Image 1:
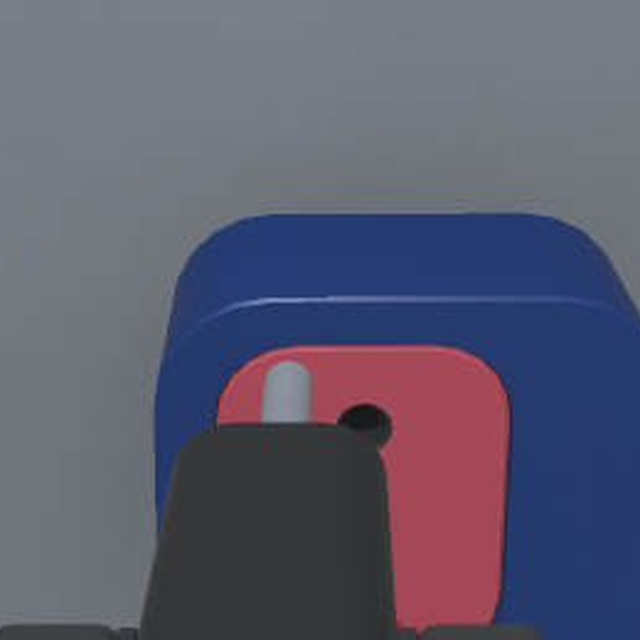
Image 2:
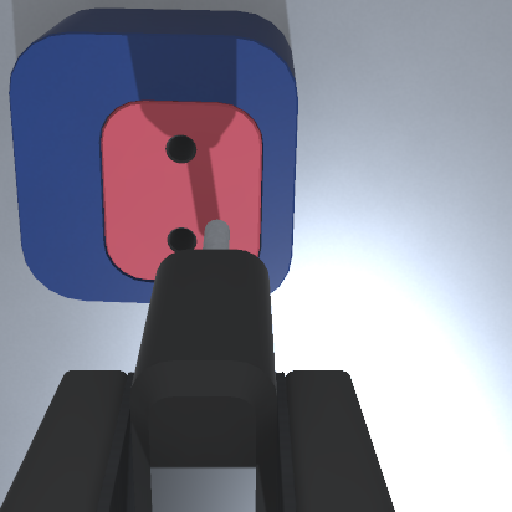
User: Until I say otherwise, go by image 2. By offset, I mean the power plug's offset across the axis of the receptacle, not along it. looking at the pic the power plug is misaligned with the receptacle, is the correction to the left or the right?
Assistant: to the left

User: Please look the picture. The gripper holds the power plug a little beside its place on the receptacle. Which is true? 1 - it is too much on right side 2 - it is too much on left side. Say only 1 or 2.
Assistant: 1

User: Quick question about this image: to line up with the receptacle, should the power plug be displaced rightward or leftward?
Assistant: It should be displaced leftward.

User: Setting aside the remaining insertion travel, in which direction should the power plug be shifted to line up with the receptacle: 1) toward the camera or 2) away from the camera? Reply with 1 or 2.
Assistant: 1

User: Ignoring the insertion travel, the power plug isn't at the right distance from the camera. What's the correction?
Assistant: Bring it closer to the camera.

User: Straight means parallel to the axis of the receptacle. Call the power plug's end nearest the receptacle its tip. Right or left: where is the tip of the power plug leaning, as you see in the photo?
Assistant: left

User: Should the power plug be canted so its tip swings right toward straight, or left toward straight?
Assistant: Right
